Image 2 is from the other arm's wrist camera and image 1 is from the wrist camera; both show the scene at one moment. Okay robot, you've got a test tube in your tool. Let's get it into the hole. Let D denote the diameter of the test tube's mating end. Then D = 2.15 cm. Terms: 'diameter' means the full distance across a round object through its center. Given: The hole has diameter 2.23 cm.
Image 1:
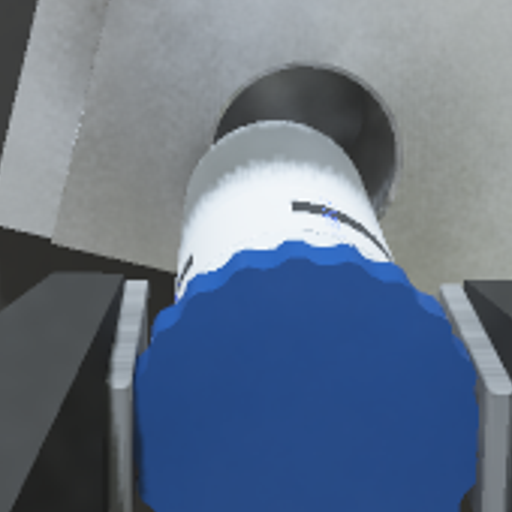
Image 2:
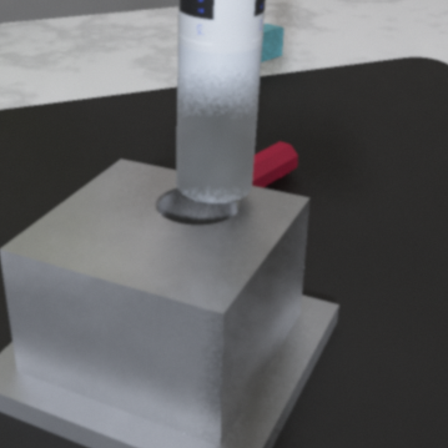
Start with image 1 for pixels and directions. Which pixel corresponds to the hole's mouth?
(304, 159)

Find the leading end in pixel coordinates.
(275, 208)

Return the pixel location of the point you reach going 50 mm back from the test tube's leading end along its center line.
(289, 311)

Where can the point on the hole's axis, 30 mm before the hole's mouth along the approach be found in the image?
(325, 216)

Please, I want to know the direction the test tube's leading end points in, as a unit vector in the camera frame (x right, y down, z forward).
[0.01, -0.19, 0.98]

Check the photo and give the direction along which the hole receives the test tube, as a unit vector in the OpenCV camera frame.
[-0.02, -0.22, 0.97]

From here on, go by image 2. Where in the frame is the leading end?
(213, 187)

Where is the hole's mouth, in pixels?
(197, 204)

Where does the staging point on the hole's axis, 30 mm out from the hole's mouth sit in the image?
(197, 103)

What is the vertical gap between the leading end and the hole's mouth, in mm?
3.1 mm

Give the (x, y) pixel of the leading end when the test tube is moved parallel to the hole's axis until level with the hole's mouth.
(213, 196)

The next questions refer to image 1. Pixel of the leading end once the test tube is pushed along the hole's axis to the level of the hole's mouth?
(273, 203)

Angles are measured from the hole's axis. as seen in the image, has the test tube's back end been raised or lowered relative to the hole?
it's been raised.

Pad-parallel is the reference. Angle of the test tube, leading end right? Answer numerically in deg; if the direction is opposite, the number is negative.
0

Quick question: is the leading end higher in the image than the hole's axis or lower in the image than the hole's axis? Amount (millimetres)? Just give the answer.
lower, 5.3 mm

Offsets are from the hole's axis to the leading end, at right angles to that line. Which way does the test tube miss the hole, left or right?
left

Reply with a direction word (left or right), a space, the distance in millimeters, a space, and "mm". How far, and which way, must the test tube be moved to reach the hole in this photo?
right 3.7 mm

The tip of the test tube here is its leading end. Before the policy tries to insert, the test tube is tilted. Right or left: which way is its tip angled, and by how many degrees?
Right, 2 degrees

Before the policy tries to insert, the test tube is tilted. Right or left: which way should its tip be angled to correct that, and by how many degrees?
Left, 2 degrees

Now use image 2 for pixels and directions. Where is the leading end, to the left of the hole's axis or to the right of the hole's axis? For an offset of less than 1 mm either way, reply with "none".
right

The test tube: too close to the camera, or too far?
Too far

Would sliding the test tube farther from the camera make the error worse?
Yes
